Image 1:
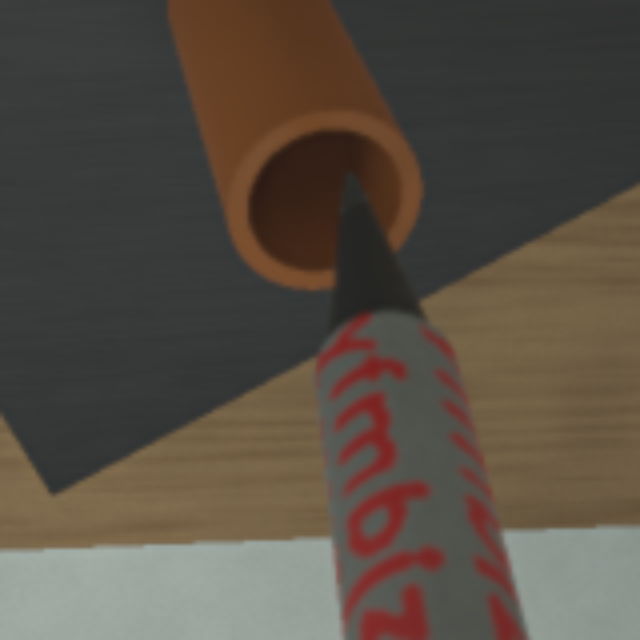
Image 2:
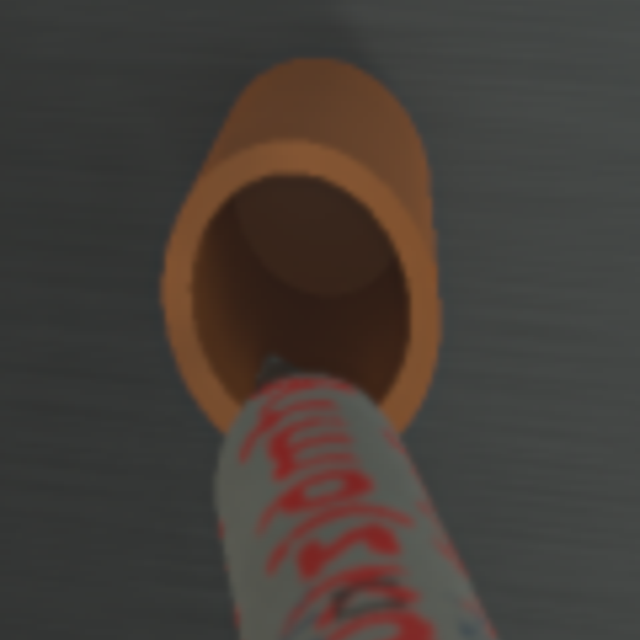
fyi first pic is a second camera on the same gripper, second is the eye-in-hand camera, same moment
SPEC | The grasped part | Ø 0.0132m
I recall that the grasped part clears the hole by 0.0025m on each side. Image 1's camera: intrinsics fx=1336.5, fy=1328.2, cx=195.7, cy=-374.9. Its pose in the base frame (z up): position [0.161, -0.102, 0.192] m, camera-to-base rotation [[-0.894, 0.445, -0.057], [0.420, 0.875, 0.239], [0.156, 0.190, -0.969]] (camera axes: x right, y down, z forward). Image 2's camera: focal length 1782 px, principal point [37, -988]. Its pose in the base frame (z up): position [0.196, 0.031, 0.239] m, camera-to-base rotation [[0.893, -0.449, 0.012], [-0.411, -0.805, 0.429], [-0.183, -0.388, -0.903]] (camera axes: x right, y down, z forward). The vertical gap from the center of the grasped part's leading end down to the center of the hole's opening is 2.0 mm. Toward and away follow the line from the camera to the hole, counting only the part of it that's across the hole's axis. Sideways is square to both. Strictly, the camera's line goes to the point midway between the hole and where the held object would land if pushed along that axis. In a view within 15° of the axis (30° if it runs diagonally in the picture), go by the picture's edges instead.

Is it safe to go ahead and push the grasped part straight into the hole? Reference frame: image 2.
Not yet. Swing the grasped part's back end 9.1° left, pivoting on its leading end. Shift the grasped part 2 mm right and 4 mm toward the top of the picture. Then guide it straight in.
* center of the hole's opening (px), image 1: [325, 201]
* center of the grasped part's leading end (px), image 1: [350, 178]
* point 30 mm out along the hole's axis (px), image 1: [406, 396]
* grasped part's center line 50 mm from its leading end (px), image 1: [423, 573]
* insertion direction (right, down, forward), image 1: [-0.16, -0.19, 0.97]
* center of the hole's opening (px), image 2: [299, 300]
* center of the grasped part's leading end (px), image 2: [272, 364]
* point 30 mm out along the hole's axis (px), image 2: [277, 417]
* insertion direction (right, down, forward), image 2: [0.18, 0.39, 0.90]
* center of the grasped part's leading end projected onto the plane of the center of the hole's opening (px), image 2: [274, 357]
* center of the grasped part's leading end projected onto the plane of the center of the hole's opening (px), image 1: [345, 167]
